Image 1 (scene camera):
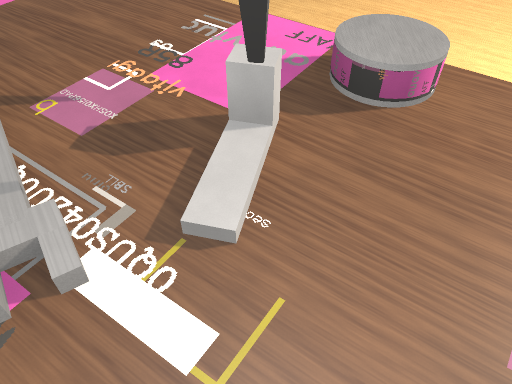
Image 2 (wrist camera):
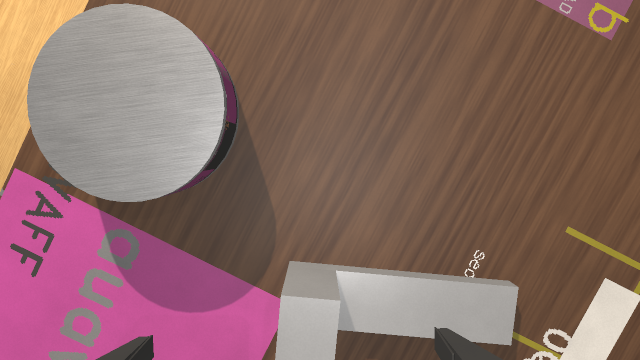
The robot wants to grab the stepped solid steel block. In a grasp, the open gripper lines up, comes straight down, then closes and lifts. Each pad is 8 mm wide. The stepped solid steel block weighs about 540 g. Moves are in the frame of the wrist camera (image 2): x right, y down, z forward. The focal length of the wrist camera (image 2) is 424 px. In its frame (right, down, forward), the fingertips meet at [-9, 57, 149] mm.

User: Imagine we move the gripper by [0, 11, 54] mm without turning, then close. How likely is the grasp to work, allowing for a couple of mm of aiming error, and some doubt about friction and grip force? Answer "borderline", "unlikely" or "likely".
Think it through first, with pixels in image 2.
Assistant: Open fingertips: [198, 323] and [404, 318]
Their height above the table: 21 mm
Way in: clear.
The fingers overlap it by 33 mm from their tips.
Width at the pads: 24 mm
Once gripped, the pads press on it about 5° from head-on.
Weight: about 540 g
Center of mass: [360, 307], 26 mm horizontally from the middle of where it's gripped
The pads can hold that.
Answer: likely

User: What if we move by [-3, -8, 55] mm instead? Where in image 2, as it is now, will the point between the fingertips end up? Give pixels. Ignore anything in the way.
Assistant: [294, 282]

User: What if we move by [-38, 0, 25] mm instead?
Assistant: [206, 318]

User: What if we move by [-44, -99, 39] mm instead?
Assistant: [199, 86]

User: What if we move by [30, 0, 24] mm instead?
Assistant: [370, 319]

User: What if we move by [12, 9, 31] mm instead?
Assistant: [327, 334]
